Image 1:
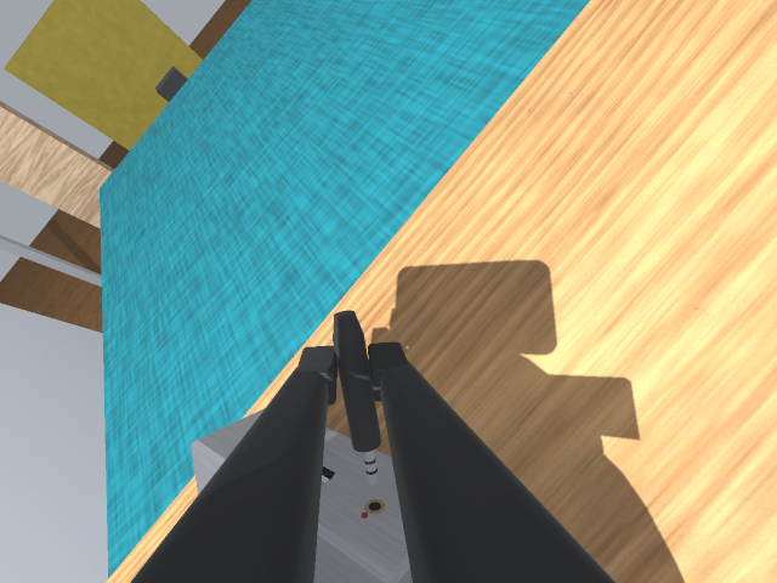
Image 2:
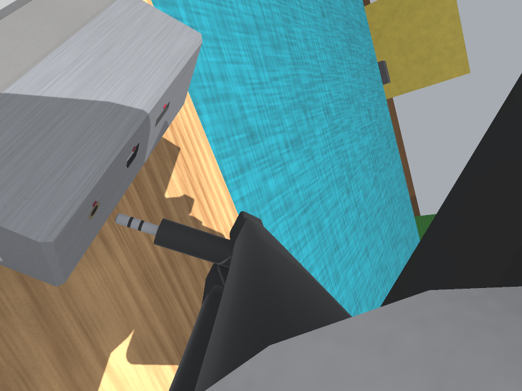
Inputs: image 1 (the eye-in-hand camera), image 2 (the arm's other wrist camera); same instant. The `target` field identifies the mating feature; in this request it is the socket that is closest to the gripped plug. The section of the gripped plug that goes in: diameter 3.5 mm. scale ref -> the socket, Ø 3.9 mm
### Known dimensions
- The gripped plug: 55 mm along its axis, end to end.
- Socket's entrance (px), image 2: (94, 210)
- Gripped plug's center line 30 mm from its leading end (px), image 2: (204, 245)
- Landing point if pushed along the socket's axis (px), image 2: (97, 209)
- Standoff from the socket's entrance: 6.5 mm
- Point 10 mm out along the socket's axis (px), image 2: (124, 223)
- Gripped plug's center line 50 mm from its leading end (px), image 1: (347, 331)
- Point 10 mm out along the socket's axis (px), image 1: (373, 477)
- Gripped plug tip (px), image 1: (374, 482)
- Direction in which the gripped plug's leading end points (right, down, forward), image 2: [-0.93, -0.33, -0.15]
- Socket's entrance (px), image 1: (374, 506)
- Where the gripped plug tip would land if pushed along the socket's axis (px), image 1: (374, 500)
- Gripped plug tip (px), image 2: (116, 217)
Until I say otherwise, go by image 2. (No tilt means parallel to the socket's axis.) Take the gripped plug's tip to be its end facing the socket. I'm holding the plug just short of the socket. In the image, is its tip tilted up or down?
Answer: Down
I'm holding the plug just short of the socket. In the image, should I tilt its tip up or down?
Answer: Up
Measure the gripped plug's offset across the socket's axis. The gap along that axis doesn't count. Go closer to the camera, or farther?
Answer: Closer.
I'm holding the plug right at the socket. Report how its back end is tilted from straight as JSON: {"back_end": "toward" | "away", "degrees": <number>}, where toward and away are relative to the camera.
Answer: {"back_end": "toward", "degrees": 3}
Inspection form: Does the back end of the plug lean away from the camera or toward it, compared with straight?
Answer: The back end leans 3° toward the camera.
